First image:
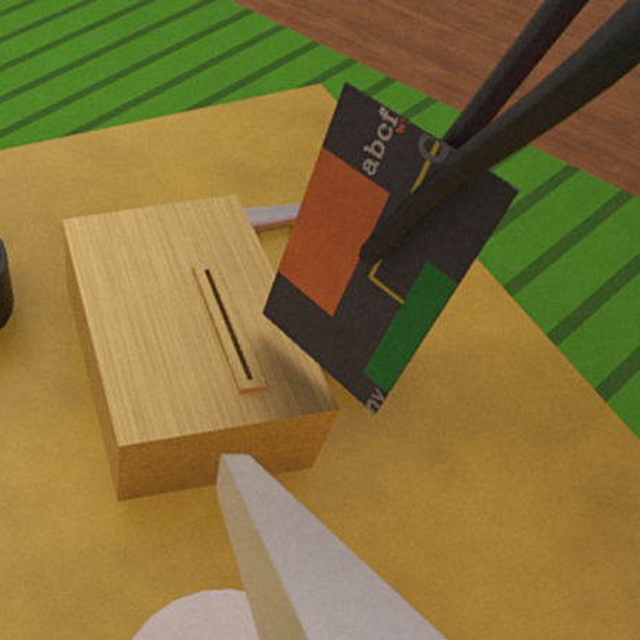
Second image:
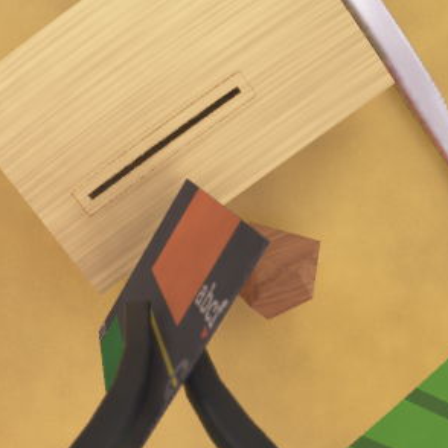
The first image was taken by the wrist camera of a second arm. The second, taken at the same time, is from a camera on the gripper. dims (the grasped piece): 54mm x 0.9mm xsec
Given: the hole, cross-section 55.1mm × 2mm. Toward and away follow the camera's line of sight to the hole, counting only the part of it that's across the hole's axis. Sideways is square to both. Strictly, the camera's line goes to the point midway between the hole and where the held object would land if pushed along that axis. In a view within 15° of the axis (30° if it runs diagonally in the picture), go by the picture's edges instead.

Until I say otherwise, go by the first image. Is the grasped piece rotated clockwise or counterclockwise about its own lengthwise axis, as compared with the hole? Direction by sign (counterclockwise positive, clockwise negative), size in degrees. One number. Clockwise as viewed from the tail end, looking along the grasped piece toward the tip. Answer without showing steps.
24
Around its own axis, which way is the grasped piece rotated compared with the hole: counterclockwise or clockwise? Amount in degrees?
Counterclockwise, 24 degrees
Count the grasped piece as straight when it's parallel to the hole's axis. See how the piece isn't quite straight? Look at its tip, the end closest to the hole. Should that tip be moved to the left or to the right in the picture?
Right
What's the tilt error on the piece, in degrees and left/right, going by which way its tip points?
4° left
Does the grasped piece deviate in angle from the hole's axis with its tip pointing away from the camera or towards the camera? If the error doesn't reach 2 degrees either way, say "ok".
Towards
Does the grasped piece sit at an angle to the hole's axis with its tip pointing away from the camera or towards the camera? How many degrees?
Towards, 3 degrees
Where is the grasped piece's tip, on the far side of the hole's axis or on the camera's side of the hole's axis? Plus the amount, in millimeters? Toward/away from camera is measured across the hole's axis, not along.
Camera's side, 10.2 mm
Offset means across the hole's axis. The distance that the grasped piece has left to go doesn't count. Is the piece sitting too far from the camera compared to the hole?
No
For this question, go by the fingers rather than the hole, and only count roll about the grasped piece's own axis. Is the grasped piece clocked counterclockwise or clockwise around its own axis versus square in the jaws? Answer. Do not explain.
Clockwise
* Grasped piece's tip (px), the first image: (315, 361)
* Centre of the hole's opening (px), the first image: (227, 321)
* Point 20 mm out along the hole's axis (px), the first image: (235, 280)
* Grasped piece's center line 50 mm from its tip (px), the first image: (370, 247)
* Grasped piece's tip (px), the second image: (142, 256)
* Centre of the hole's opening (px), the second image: (164, 142)
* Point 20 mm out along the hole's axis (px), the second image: (169, 143)
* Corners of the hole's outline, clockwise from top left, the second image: (89, 194), (235, 87), (239, 92), (93, 199)
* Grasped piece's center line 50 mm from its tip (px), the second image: (164, 307)
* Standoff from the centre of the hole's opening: 1.5 mm
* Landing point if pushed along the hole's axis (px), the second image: (142, 255)
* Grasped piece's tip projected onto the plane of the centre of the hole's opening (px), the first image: (314, 364)
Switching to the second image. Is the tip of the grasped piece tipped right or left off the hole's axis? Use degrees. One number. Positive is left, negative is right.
3
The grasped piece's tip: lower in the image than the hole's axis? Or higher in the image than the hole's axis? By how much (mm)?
Lower, 34.2 mm
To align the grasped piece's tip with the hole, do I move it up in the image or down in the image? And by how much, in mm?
Up, 34.2 mm
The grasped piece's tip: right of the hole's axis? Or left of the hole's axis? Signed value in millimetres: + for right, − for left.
-6.5
